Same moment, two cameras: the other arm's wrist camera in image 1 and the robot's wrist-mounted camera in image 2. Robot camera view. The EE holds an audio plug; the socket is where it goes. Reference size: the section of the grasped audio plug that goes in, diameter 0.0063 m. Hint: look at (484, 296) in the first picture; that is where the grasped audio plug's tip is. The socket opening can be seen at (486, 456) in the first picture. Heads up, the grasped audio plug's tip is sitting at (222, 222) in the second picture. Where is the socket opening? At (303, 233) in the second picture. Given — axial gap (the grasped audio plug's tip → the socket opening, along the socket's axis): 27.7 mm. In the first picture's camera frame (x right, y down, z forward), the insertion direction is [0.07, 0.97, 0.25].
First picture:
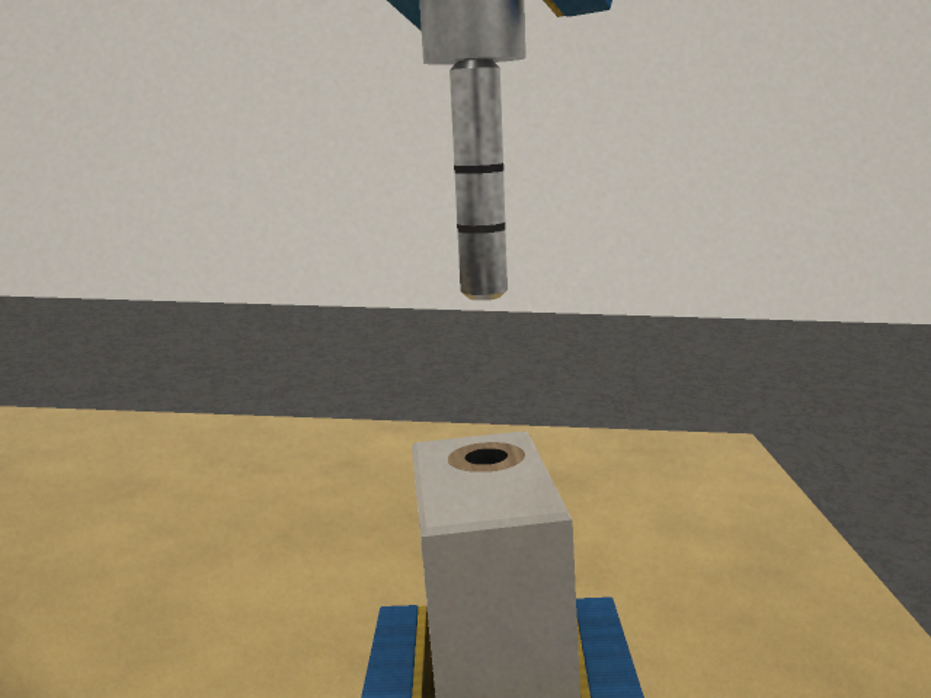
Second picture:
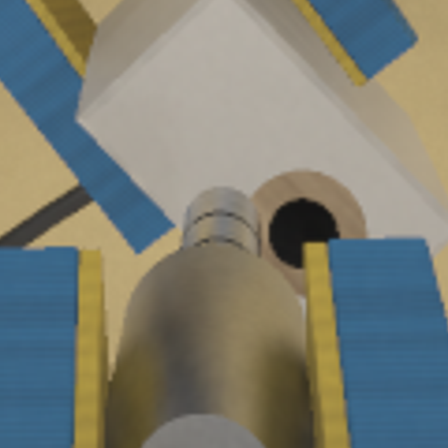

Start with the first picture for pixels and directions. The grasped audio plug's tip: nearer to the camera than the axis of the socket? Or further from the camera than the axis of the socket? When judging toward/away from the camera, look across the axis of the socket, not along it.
Nearer

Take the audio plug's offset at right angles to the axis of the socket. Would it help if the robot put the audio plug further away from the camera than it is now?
Yes

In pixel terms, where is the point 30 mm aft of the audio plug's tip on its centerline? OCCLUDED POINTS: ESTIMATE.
(474, 61)

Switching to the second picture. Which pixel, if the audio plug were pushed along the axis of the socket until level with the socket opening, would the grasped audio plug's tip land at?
(216, 144)

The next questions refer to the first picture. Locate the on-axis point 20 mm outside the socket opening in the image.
(477, 332)

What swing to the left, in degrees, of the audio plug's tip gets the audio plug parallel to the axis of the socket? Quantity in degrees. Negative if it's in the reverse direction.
-2

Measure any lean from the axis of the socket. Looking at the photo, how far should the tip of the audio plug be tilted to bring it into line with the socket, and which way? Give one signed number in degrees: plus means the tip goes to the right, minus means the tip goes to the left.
2°

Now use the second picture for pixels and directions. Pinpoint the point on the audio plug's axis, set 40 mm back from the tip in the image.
(211, 385)

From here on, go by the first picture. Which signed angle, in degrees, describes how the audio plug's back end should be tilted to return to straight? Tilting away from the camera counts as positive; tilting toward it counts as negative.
+2°

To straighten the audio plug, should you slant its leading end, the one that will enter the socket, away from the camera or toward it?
toward

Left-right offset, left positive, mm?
-1 mm

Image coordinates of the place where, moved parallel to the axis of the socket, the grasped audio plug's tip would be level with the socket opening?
(497, 487)

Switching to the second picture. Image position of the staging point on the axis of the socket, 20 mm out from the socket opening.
(317, 297)
